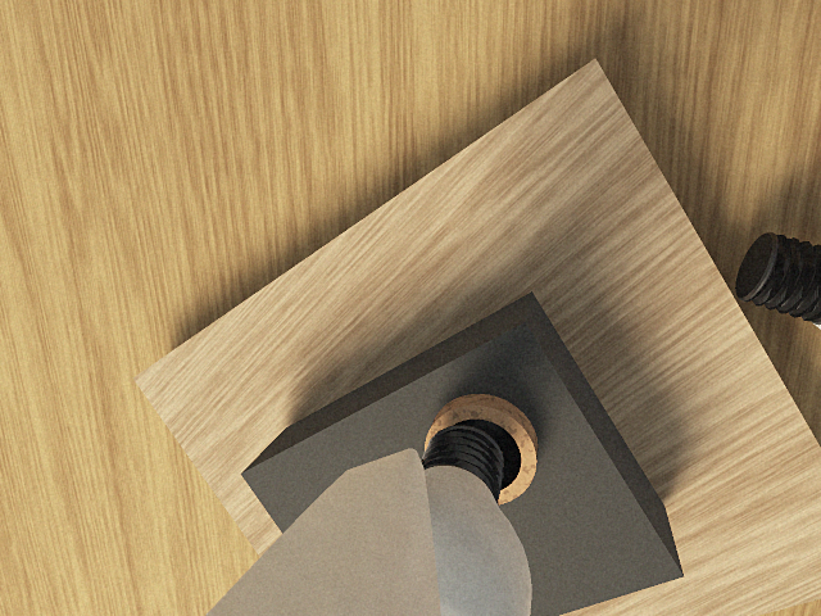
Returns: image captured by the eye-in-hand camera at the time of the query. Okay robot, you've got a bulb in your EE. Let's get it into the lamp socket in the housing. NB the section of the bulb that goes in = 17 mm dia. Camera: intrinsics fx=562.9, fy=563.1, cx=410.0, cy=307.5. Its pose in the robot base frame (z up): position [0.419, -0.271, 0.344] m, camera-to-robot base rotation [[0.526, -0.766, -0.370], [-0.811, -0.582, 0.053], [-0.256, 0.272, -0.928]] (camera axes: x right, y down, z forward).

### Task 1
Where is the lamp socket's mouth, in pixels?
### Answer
(479, 456)
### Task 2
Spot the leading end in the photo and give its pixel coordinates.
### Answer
(465, 458)
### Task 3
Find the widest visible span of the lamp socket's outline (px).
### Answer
85
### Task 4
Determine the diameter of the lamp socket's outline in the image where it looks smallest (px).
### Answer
72
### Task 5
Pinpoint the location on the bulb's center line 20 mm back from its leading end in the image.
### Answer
(447, 517)
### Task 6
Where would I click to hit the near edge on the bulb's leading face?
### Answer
(474, 427)
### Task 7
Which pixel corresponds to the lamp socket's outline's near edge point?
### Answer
(489, 421)
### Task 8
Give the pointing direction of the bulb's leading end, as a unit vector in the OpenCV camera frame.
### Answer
[0.25, -0.27, 0.93]
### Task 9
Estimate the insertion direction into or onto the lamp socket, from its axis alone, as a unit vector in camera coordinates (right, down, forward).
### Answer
[0.26, -0.27, 0.93]
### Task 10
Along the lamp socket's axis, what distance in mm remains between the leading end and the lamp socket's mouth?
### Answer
3.9 mm
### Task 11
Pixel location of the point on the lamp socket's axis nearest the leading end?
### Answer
(476, 466)
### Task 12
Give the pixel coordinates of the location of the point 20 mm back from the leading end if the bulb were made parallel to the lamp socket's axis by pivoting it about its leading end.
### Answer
(446, 517)
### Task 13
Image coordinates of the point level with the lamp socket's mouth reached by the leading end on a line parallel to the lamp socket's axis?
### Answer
(468, 449)
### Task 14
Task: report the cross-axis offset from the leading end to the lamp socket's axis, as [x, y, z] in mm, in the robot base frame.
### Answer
[0.1, -2.8, 0.0]
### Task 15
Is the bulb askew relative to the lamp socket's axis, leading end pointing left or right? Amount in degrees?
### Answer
0°
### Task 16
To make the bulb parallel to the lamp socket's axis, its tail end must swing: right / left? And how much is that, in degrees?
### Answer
0°
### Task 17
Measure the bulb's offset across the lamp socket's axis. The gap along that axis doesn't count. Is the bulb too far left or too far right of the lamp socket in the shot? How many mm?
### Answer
Left, 2.7 mm
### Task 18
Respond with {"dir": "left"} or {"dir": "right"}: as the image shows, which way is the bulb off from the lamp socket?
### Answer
{"dir": "left"}
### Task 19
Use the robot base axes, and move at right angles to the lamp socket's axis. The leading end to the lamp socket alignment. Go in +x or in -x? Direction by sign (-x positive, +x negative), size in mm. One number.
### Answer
-0.1
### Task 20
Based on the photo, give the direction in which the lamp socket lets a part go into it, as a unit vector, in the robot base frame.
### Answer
[0.00, 0.00, -1.00]
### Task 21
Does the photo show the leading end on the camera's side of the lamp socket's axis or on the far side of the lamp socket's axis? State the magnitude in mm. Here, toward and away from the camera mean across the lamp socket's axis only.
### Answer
0.9 mm to the camera's side
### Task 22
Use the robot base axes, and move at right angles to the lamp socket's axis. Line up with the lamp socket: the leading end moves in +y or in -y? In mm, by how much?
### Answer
2.8 mm -y
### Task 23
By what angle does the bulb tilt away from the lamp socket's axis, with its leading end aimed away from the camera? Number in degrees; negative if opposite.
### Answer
0
